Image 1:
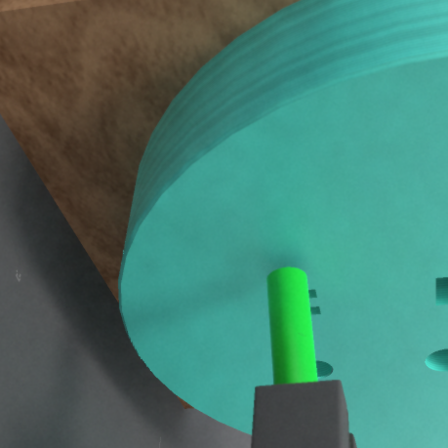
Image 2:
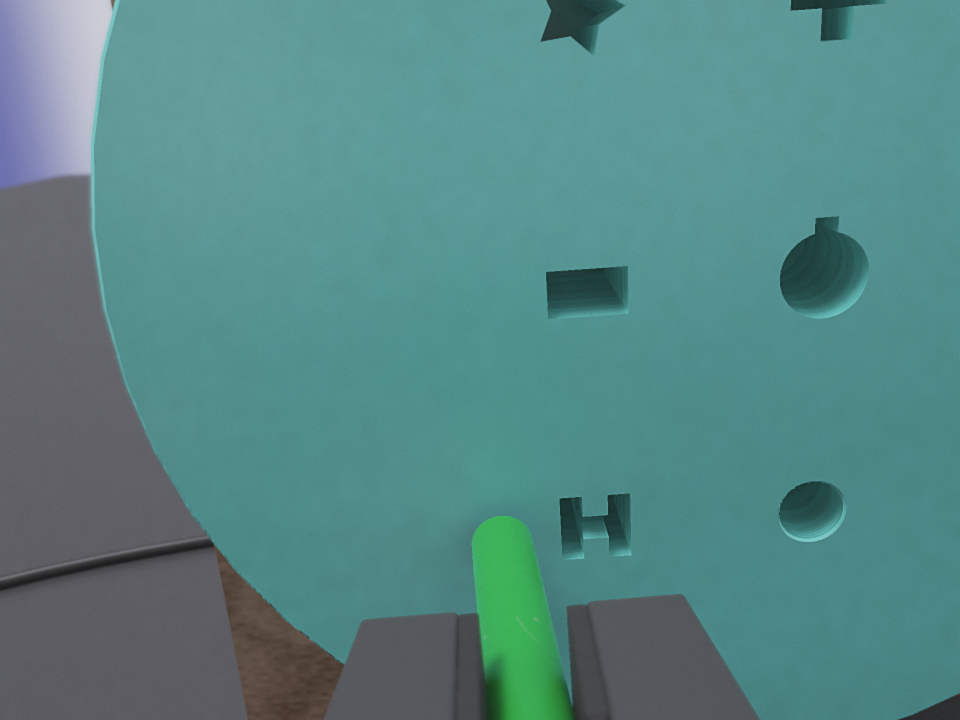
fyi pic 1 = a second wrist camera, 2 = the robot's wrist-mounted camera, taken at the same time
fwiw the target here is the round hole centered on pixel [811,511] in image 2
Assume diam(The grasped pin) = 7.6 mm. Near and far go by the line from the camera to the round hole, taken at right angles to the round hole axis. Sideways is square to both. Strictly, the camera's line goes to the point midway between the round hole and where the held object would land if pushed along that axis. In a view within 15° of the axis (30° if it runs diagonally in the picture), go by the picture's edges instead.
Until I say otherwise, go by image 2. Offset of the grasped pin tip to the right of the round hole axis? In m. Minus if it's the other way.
-0.0371
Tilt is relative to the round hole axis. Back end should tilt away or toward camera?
away
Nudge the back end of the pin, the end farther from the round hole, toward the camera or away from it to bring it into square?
Away from it
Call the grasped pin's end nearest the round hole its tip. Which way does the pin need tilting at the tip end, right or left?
Right
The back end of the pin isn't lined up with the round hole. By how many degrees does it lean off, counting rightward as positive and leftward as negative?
+4°
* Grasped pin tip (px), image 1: (286, 279)
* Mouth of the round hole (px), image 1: (314, 369)
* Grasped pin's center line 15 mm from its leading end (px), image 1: (292, 349)
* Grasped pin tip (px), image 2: (502, 544)
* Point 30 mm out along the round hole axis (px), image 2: (927, 666)
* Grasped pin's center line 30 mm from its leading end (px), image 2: (525, 691)
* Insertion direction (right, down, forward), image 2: [-0.02, -0.32, 0.95]
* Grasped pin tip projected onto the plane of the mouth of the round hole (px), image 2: (501, 533)
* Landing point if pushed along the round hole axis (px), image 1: (286, 268)
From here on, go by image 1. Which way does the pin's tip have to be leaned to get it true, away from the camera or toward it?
Away
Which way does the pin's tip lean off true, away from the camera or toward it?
Toward
